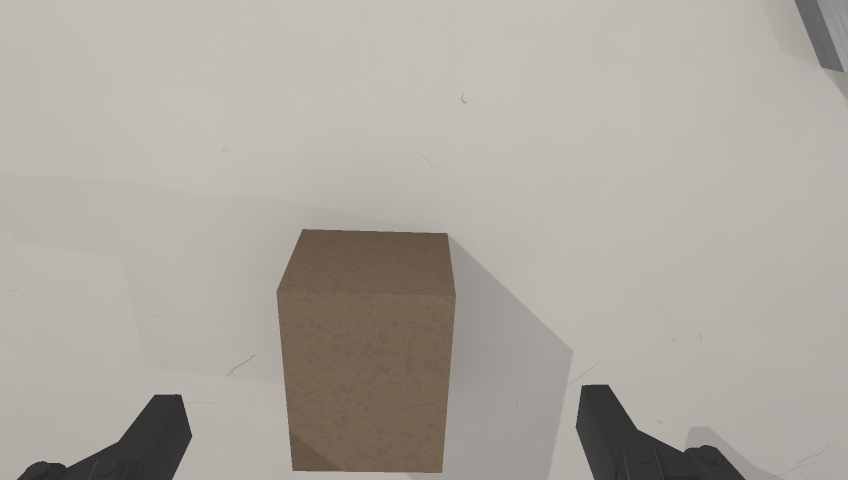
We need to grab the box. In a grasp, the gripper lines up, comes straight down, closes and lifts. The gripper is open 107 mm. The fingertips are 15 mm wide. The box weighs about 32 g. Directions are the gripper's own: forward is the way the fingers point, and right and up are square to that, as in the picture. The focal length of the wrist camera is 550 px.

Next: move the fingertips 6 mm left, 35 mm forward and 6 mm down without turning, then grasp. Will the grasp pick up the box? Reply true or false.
true

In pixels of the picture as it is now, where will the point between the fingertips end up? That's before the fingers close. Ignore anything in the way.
(371, 349)

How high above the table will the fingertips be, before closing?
17 mm
